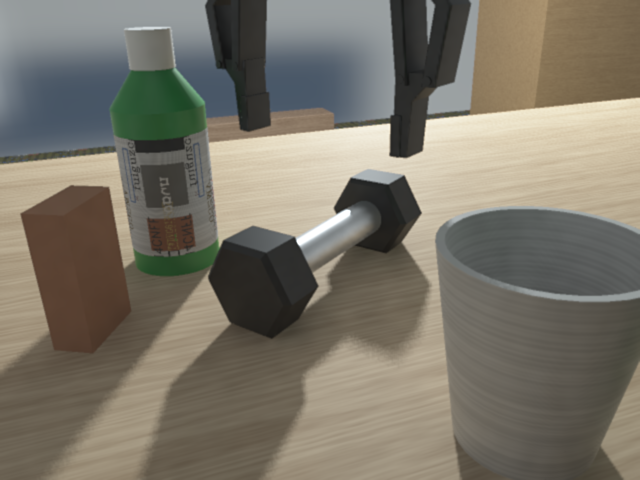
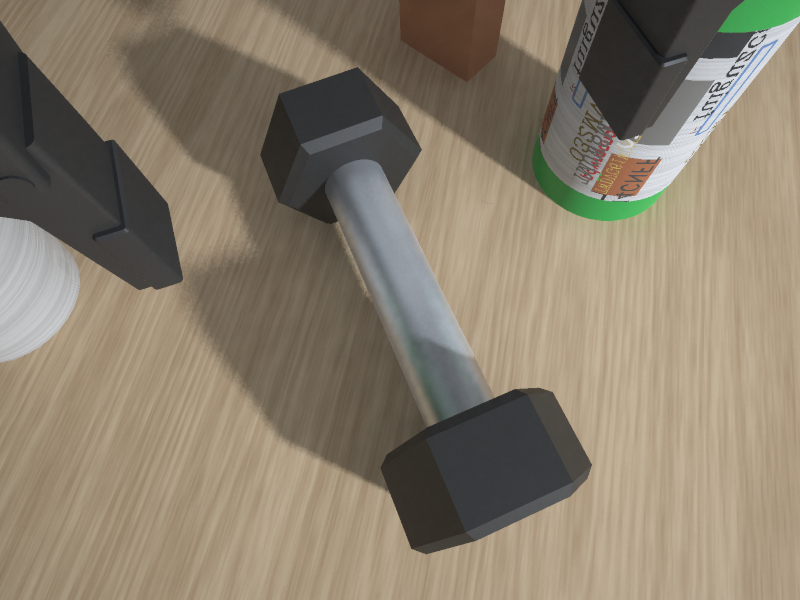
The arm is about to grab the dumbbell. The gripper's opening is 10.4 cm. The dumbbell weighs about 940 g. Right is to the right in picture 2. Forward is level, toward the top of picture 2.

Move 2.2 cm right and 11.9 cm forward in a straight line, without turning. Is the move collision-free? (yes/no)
no
